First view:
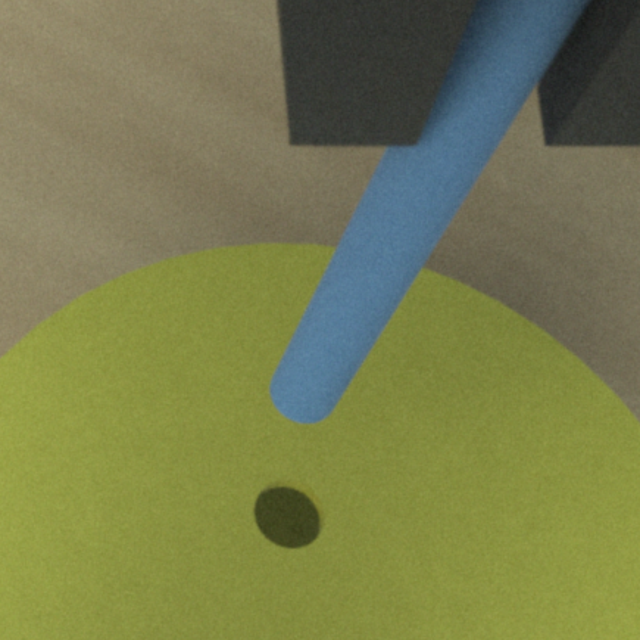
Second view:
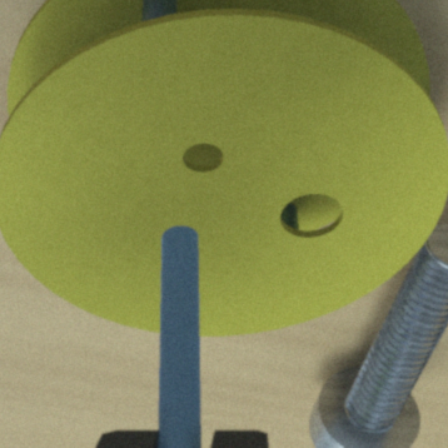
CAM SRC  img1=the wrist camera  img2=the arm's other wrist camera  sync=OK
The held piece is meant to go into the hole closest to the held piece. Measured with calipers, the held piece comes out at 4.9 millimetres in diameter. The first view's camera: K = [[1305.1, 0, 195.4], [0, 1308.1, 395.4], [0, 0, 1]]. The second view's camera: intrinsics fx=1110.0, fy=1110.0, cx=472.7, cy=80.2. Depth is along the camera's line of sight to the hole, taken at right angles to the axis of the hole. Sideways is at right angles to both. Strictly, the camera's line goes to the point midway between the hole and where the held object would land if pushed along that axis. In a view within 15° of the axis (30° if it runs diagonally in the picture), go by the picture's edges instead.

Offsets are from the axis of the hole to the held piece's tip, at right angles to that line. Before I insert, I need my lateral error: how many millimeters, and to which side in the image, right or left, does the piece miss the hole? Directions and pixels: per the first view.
3.9 mm, left

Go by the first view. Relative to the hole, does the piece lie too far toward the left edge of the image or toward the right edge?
It lies too far toward the left edge.

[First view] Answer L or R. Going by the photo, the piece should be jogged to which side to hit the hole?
R
